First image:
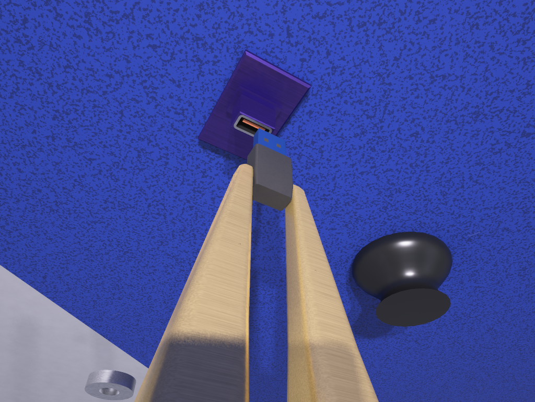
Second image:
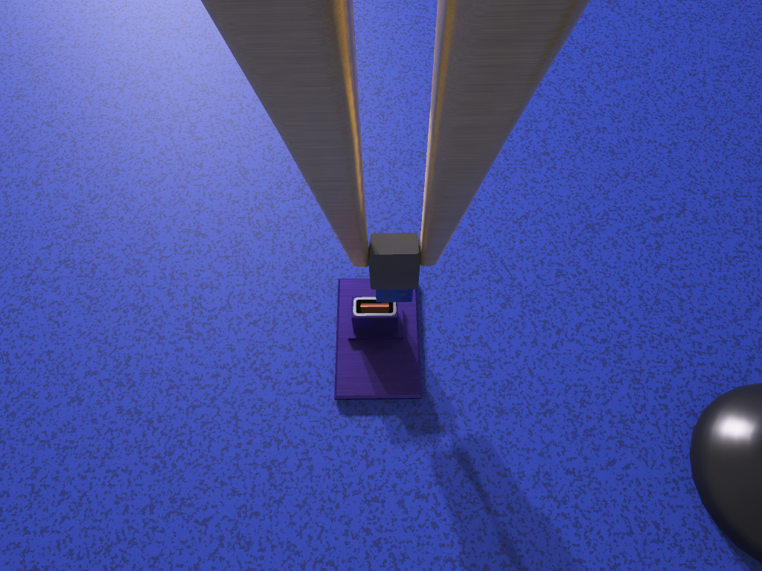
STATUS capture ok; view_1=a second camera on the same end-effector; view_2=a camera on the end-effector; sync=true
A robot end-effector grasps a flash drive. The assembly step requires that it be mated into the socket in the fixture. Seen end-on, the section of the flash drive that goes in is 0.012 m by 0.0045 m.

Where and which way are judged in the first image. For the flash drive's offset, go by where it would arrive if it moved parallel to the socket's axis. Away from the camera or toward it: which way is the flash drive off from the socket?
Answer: away
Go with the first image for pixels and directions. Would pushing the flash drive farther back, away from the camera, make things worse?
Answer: Yes
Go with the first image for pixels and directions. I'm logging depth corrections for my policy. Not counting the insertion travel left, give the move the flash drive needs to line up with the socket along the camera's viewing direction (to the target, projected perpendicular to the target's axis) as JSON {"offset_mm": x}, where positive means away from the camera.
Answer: {"offset_mm": -2}
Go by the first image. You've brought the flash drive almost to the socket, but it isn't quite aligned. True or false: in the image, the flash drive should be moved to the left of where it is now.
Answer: True
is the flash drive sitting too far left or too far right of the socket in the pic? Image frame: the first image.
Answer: too far right
